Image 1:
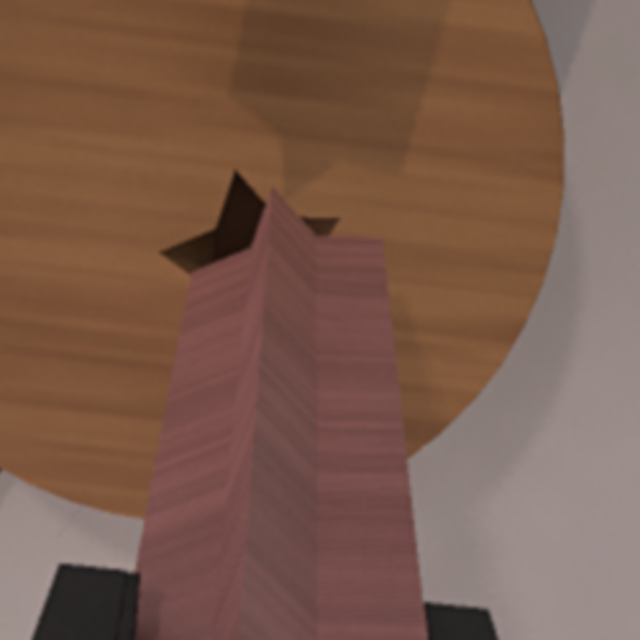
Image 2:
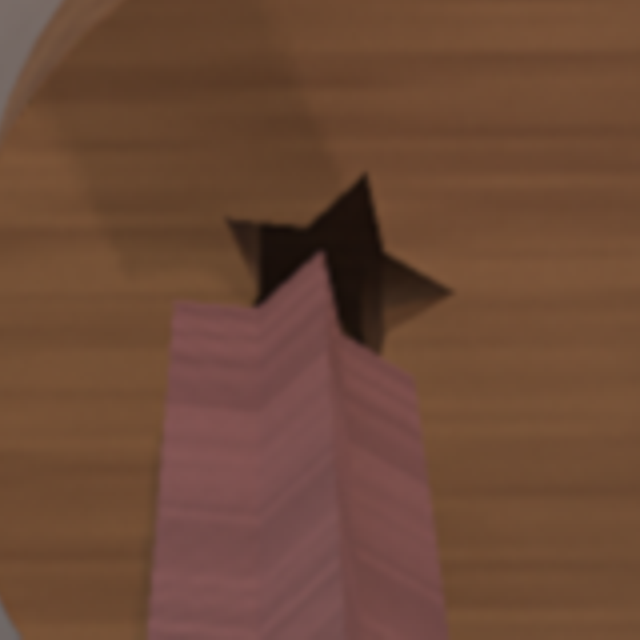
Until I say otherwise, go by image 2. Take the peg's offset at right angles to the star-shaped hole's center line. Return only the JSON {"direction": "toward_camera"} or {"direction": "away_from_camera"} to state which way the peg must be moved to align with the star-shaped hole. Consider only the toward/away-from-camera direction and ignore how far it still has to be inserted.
{"direction": "toward_camera"}
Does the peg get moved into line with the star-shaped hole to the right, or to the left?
right
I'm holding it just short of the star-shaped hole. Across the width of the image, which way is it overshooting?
To the left.
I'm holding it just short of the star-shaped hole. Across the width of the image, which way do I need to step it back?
To the right.
